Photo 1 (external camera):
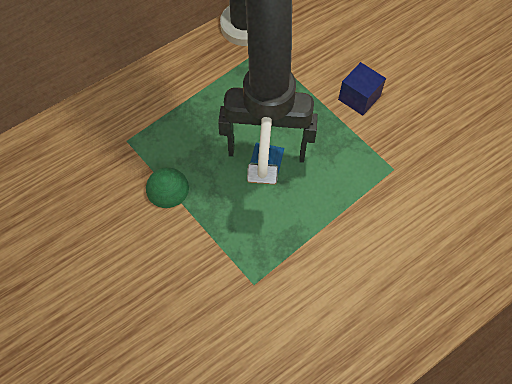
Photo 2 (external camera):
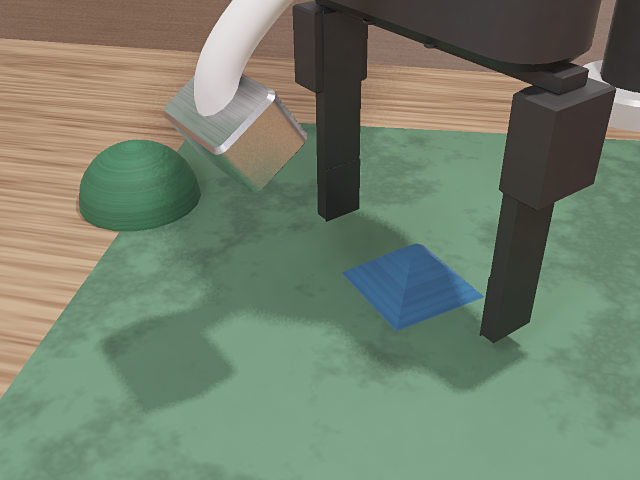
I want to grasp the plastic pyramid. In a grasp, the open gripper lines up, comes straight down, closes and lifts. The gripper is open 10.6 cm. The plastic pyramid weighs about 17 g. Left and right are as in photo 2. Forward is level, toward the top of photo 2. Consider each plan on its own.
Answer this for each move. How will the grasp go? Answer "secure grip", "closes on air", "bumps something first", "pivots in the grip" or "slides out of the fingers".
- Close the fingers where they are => slides out of the fingers
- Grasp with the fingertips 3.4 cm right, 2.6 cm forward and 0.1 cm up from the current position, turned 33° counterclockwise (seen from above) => closes on air
